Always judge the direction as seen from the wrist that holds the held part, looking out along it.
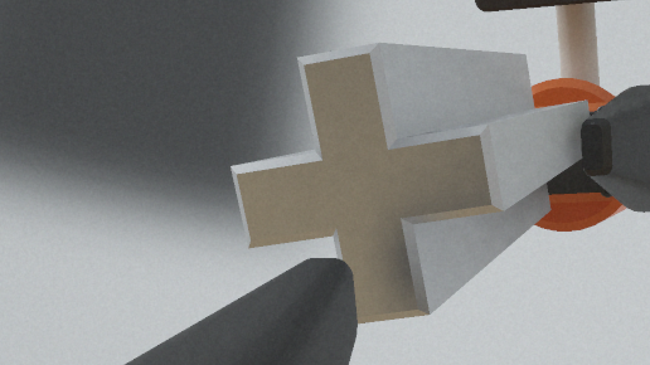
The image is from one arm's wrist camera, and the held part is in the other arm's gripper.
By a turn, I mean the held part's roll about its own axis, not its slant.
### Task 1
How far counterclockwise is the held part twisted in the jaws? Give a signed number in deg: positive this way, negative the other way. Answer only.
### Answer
-5
